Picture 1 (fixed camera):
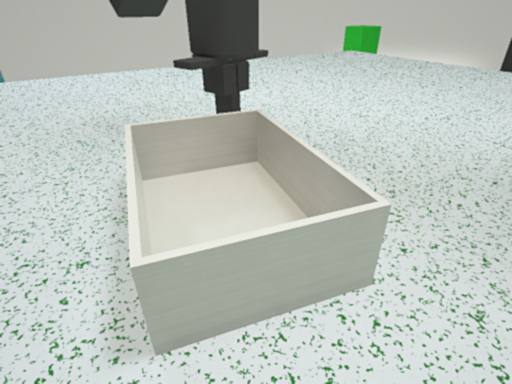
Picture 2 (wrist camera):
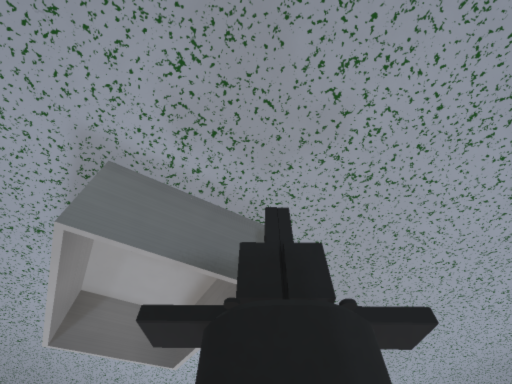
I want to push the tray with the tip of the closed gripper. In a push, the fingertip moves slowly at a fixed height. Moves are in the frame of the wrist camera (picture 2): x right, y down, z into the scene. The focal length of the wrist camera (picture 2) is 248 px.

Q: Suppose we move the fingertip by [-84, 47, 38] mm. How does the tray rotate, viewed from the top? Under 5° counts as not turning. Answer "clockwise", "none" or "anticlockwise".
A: anticlockwise

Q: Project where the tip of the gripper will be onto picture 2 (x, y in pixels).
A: [146, 285]

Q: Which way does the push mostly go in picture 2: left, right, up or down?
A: left

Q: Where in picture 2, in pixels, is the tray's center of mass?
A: [152, 280]
